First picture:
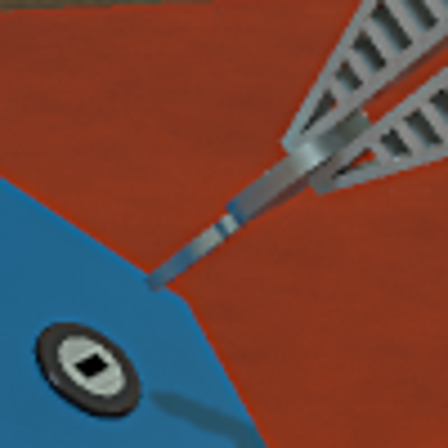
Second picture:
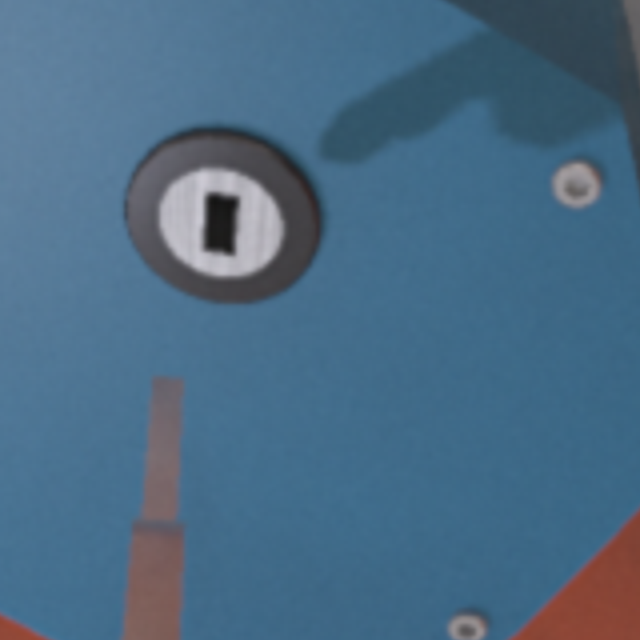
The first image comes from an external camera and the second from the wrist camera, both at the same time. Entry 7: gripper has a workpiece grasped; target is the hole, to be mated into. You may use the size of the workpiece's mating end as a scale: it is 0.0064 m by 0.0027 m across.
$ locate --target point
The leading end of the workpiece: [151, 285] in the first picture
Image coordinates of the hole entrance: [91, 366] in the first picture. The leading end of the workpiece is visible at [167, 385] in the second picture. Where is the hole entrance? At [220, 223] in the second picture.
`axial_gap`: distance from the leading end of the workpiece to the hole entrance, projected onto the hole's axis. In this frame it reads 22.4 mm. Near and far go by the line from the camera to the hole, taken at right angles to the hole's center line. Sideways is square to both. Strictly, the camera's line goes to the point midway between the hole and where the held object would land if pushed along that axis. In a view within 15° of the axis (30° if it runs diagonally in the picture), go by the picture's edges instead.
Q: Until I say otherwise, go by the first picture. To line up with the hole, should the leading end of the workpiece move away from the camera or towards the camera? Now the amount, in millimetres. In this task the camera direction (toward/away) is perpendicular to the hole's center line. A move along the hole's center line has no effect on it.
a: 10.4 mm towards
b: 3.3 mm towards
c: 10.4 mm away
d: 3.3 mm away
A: d

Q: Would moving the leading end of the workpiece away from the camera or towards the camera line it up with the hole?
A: away
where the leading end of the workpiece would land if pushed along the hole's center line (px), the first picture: [79, 372]
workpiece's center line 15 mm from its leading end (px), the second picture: [160, 500]
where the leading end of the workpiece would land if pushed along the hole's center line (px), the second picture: [217, 252]
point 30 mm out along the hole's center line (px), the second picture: [150, 408]

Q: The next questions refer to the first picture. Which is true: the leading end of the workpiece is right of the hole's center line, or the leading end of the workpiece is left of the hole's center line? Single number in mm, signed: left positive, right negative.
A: +0.9

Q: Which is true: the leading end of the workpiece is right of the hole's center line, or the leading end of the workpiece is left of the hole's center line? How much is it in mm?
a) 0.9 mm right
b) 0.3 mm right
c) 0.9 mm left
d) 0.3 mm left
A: c

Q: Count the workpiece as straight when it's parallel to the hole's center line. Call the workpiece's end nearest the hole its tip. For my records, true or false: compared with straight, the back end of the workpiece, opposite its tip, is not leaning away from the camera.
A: True

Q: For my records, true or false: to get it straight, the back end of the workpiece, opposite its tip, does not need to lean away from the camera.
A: False
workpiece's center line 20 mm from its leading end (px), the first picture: [232, 222]
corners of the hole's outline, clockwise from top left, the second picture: [205, 190], [240, 195], [235, 256], [201, 251]
